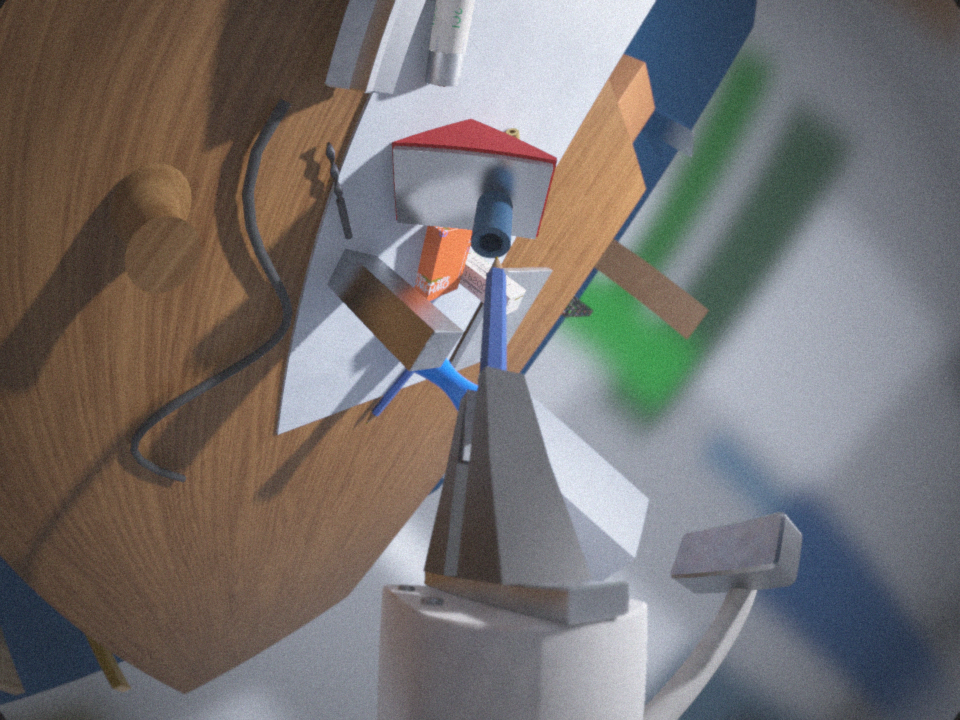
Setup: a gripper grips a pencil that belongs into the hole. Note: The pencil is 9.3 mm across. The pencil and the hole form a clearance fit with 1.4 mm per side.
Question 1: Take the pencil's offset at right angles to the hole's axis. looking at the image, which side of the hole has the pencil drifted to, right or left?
right

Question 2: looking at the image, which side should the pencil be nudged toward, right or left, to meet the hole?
left

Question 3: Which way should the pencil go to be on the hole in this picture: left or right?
left

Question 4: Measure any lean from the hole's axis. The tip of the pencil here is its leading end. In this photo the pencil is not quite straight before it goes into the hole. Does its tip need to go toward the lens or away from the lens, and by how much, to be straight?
Toward the lens, 10°

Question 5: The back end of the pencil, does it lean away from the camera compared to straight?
No

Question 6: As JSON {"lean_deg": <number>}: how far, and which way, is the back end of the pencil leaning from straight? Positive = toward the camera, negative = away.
{"lean_deg": 10}

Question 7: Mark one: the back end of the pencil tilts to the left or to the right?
right
